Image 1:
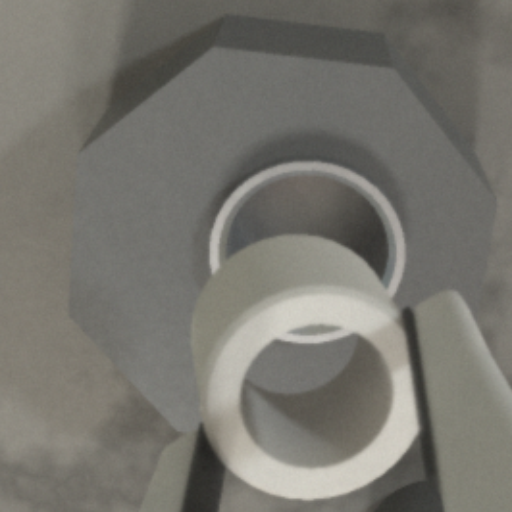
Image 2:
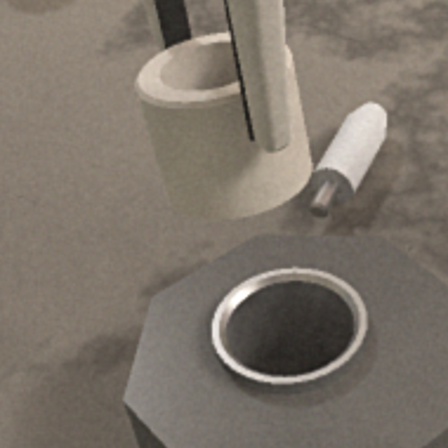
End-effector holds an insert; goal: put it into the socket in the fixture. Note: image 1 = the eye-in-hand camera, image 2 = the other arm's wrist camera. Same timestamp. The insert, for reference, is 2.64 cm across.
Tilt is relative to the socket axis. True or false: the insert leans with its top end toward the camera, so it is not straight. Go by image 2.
False

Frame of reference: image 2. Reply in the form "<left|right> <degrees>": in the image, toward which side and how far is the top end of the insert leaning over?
left 3

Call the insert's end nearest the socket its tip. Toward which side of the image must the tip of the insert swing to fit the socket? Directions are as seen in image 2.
Left

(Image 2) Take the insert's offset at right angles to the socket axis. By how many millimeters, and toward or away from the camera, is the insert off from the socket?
1.1 mm toward the camera.

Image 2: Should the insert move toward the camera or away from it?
away

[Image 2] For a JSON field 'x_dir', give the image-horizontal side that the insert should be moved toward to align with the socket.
right

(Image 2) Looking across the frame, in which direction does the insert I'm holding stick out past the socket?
To the left.
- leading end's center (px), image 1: (292, 331)
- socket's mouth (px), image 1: (307, 254)
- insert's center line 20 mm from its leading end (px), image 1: (315, 391)
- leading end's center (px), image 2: (238, 177)
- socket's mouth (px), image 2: (289, 322)
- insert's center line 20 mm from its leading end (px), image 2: (214, 74)
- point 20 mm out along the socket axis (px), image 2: (279, 252)
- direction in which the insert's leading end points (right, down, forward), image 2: [0.15, 0.76, 0.63]
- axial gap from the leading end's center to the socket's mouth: 40.4 mm
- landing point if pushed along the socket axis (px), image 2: (264, 330)
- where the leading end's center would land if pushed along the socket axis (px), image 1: (296, 226)

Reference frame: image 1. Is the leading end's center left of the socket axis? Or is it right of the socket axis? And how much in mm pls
left, 1.9 mm

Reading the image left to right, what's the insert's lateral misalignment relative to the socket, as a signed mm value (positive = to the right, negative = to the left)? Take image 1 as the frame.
-1.9 mm
